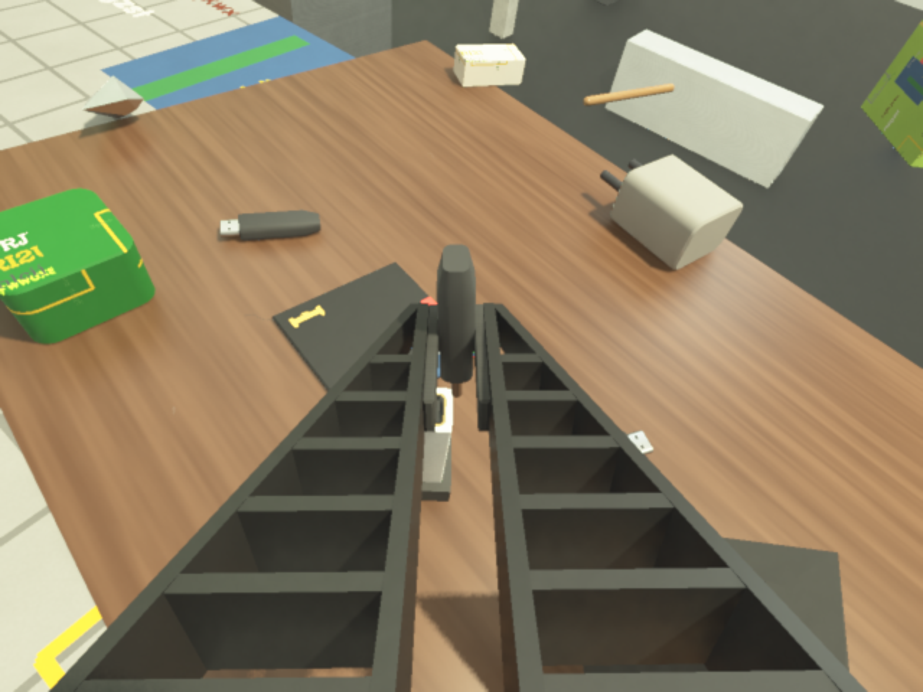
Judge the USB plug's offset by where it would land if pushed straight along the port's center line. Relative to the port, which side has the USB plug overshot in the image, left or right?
Right

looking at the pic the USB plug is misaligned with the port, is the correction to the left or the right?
to the left

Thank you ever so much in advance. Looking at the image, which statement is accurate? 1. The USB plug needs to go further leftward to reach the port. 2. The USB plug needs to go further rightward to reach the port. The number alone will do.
1

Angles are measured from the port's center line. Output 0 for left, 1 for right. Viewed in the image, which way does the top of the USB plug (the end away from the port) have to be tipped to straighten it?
1

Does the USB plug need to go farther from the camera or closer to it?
Farther from the camera, by 3 mm.
